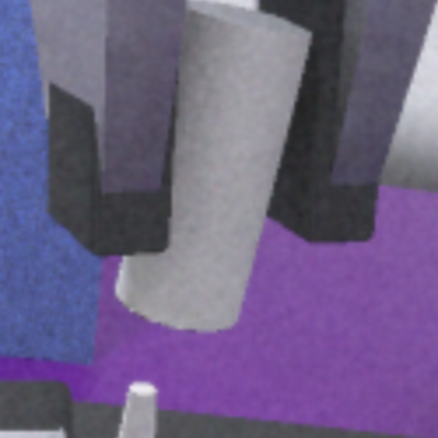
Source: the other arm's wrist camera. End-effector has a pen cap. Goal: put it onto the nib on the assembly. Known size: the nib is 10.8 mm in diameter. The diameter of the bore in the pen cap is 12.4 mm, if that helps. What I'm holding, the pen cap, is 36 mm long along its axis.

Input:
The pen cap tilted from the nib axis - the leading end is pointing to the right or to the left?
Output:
left
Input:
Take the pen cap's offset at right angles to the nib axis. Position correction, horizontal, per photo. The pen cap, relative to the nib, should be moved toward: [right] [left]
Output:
Left
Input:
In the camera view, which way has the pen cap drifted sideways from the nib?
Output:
To the right
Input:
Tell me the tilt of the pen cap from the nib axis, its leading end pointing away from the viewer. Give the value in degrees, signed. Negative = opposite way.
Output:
+1
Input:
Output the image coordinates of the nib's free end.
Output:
[142, 388]
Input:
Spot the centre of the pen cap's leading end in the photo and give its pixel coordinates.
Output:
[176, 304]
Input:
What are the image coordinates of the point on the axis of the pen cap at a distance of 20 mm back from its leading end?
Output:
[214, 150]
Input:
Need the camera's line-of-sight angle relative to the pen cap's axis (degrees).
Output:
68
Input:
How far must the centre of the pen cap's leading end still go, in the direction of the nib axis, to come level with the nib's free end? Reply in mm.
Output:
12 mm
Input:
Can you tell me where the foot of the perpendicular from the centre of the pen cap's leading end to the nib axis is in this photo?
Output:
[152, 303]
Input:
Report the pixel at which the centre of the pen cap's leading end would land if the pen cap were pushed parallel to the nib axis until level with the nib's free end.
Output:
[165, 389]
